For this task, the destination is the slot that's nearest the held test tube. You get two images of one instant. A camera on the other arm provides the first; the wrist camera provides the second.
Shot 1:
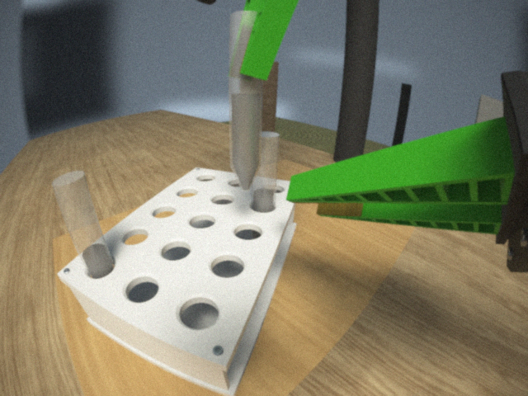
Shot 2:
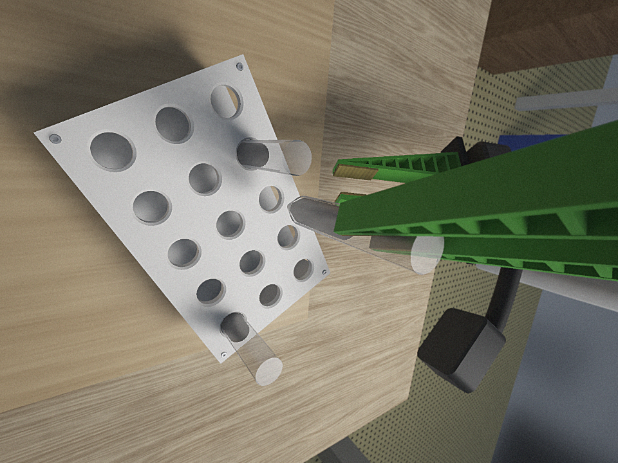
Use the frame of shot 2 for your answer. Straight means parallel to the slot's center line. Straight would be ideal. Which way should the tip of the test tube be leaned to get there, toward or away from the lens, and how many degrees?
Toward the lens, 4°
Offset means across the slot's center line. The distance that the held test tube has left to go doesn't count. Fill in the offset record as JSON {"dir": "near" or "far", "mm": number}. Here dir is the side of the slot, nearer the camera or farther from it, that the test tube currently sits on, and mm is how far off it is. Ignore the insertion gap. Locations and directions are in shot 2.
{"dir": "near", "mm": 2}
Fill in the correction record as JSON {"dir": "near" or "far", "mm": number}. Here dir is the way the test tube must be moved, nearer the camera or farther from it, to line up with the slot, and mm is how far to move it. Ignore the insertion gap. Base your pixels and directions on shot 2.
{"dir": "far", "mm": 2}
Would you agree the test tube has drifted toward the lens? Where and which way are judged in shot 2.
Yes
